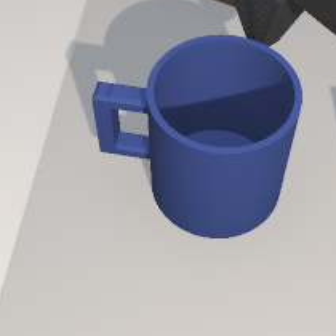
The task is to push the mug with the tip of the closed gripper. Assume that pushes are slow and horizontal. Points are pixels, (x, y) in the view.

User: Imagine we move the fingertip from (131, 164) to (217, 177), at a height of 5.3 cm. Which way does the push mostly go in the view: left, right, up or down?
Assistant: right

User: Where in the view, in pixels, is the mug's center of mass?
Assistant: (207, 144)

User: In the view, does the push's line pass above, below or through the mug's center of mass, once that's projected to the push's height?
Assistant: Below it

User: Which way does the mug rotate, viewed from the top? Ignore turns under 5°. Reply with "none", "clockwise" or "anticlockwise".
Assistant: anticlockwise
